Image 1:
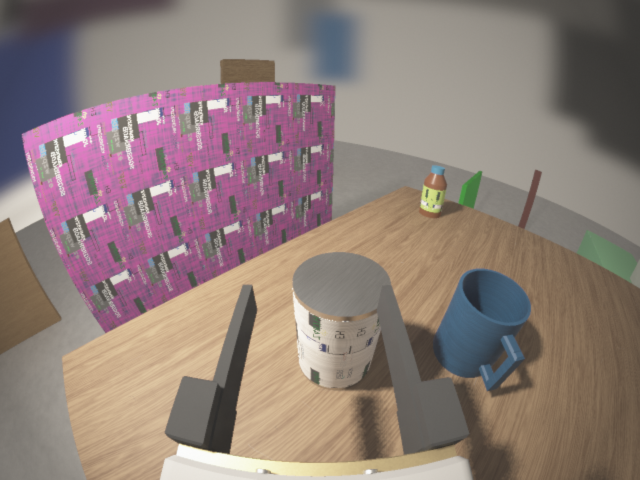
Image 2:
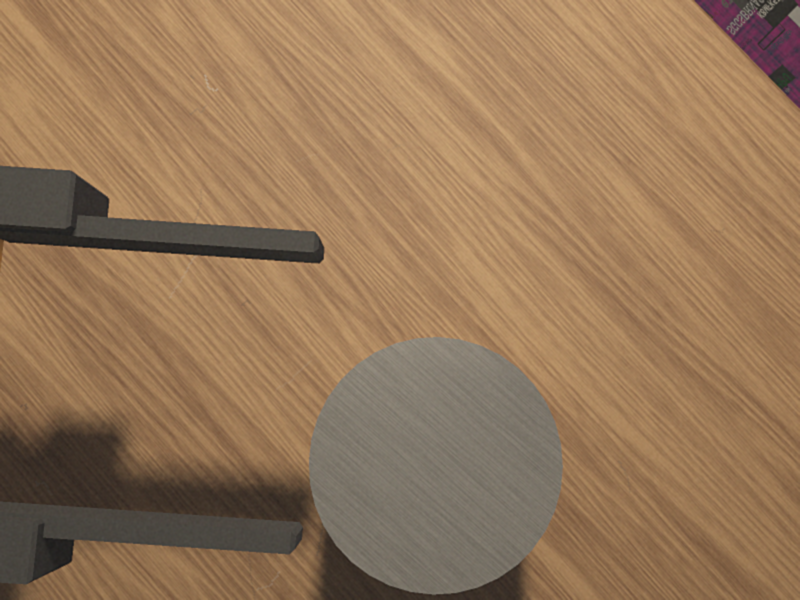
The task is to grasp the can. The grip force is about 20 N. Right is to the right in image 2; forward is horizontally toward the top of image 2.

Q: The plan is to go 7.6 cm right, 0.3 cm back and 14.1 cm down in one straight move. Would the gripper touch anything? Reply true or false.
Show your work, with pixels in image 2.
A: Path of the gripper's tip: (310, 390) to (519, 403)
Height above the table: 12.6 cm to -1.5 cm
After 1.2 cm, a finger hits the can at (324, 525).
Answer: true
